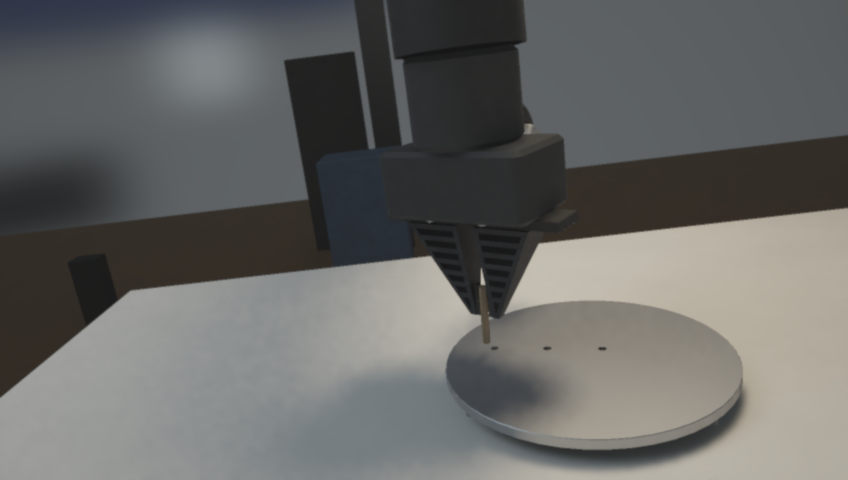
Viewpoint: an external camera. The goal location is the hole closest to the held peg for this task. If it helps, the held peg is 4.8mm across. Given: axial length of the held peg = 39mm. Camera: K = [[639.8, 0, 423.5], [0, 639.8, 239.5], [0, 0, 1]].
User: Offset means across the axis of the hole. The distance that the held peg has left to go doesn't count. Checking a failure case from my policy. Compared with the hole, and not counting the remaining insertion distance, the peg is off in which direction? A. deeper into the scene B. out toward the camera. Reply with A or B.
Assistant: B
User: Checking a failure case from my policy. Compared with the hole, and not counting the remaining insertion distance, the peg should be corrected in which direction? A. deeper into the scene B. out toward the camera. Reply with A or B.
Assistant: A
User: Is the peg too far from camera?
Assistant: No
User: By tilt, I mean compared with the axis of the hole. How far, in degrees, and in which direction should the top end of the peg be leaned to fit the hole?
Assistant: 2° to the left
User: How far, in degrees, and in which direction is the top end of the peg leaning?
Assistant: 2° to the right
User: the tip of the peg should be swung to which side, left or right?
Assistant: right
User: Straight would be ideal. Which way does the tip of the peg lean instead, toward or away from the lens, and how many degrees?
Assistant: Away from the lens, 9°
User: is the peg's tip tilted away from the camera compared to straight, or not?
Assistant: yes
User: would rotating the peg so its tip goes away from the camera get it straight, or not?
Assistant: no
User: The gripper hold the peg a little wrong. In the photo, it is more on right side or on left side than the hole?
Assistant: Left side
